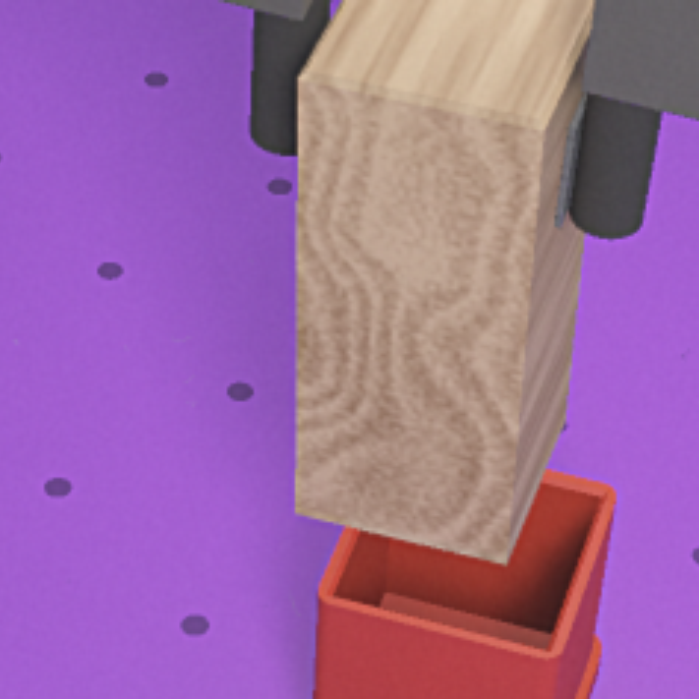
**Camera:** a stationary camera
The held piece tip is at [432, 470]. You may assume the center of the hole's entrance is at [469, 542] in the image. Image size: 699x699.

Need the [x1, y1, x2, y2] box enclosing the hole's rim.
[332, 443, 602, 647]
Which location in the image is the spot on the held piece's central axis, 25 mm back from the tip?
[437, 372]
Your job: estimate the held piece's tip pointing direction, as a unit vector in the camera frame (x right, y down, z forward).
[0.00, 0.63, 0.78]
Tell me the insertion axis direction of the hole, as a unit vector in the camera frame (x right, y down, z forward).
[-0.02, 0.60, 0.80]
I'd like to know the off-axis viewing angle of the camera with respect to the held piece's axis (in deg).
46
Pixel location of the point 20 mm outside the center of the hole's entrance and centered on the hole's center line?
[477, 469]
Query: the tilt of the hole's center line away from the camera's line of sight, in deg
43
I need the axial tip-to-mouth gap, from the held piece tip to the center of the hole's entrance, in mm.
12.0
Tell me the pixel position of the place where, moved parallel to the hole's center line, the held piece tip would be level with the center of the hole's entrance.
[428, 514]
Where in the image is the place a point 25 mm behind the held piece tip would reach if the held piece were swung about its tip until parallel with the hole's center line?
[440, 375]
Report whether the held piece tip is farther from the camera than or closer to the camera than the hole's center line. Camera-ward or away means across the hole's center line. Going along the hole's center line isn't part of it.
farther
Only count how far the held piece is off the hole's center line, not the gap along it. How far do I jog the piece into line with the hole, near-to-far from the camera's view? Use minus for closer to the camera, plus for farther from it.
-6.5 mm
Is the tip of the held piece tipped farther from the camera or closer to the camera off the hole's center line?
closer
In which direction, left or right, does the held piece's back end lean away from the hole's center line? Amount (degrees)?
1° left
